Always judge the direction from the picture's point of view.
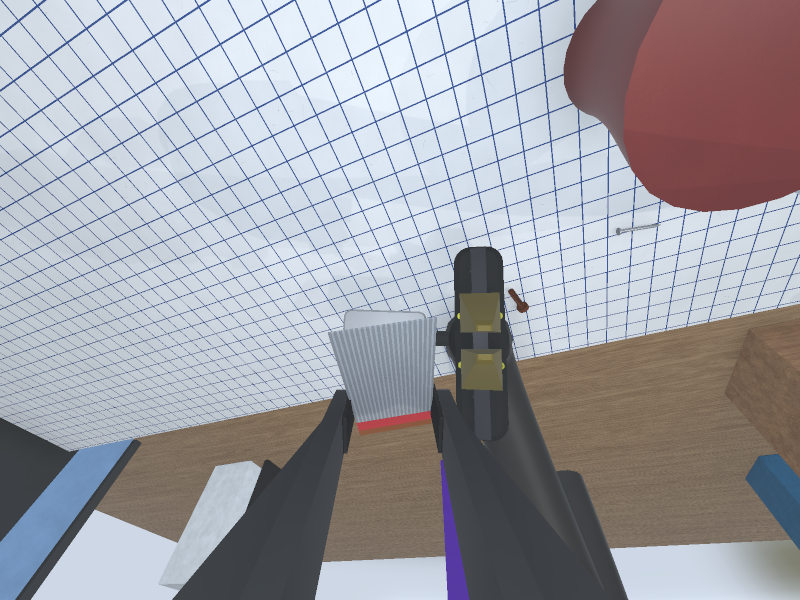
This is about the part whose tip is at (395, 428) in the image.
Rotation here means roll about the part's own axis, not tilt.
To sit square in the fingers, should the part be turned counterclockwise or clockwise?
clockwise

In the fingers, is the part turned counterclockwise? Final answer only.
yes
